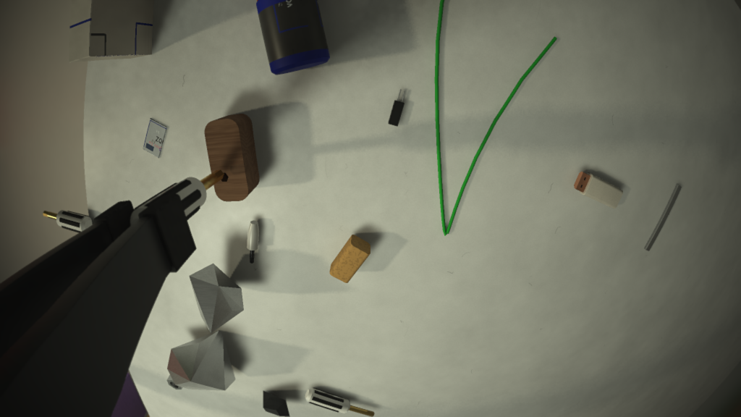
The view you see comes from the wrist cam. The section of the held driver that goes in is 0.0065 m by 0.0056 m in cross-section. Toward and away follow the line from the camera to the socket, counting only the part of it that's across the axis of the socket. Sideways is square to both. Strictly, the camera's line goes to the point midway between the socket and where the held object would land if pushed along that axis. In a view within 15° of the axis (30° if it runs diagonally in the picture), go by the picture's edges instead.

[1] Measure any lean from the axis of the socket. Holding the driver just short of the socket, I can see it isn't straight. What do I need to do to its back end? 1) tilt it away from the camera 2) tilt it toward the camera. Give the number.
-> 1

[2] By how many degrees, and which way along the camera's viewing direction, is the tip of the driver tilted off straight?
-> 3° away from the camera

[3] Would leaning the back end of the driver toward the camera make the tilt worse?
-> Yes

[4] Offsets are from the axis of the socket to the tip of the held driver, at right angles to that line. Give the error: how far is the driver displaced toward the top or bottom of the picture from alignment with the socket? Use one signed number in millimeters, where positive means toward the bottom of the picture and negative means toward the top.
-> -3.1 mm
